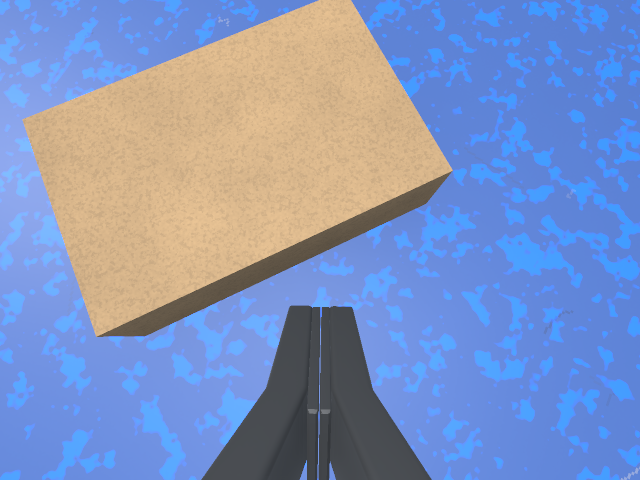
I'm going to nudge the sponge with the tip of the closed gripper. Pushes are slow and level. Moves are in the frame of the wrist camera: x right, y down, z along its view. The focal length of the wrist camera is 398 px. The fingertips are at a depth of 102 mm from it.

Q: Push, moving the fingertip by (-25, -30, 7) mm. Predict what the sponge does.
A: It slides, and turns clockwise by about 20° (seen from above).
